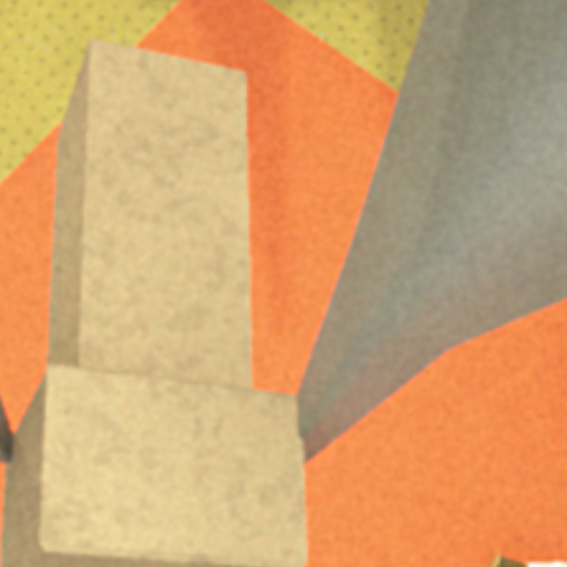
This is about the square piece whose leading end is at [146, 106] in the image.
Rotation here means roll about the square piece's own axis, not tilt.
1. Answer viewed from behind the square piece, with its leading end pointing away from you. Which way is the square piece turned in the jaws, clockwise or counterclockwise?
Clockwise

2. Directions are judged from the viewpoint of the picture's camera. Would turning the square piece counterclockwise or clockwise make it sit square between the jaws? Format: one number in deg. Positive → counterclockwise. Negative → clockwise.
17
